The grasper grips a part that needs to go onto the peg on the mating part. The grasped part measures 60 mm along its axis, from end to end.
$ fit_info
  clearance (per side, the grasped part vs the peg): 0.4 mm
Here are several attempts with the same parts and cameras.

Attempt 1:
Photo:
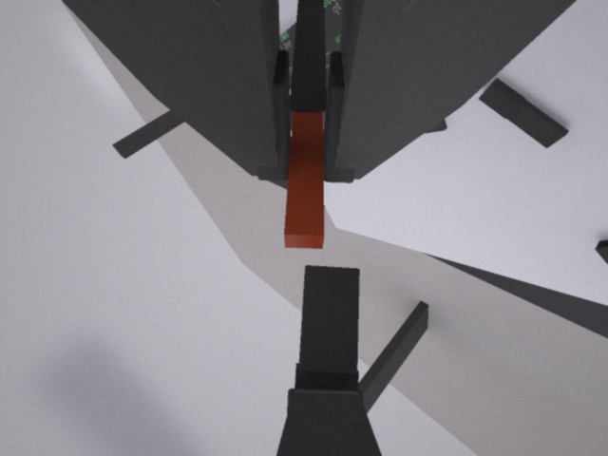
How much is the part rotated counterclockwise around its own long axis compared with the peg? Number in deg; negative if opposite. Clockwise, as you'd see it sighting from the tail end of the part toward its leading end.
-1
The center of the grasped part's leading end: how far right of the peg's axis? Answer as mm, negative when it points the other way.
6.8
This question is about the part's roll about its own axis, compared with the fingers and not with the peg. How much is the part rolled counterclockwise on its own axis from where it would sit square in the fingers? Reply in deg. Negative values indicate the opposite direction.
-1
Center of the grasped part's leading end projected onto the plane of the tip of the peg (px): [330, 261]

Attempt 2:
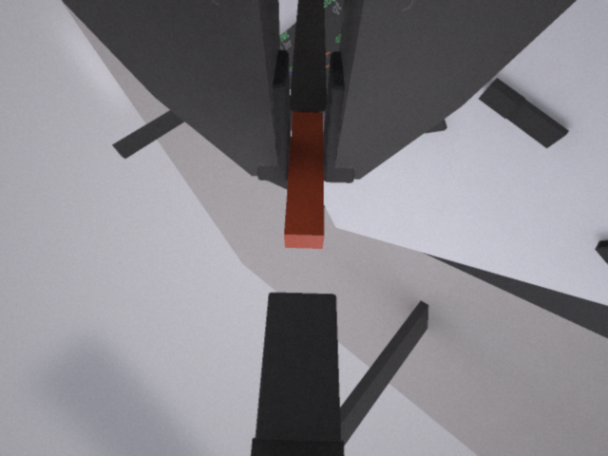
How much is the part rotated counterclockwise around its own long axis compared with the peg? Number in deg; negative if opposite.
0
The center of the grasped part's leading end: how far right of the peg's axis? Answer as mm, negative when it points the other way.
0.0
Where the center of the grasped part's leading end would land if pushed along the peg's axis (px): [303, 242]

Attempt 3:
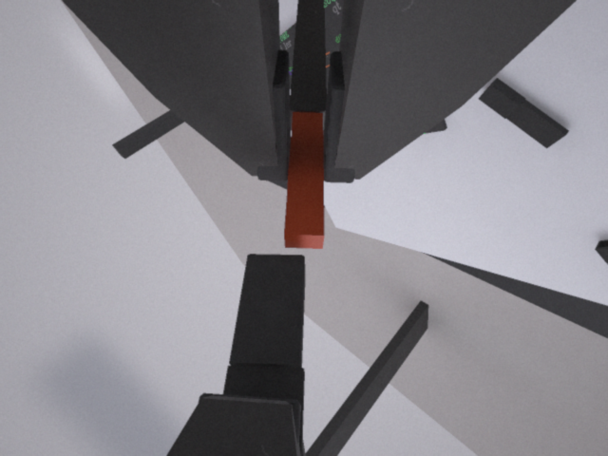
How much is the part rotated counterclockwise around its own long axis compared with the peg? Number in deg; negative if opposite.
2
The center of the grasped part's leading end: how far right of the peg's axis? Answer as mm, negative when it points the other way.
-6.1
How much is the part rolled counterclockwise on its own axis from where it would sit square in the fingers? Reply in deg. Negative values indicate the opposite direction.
0
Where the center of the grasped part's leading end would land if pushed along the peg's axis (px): [278, 252]
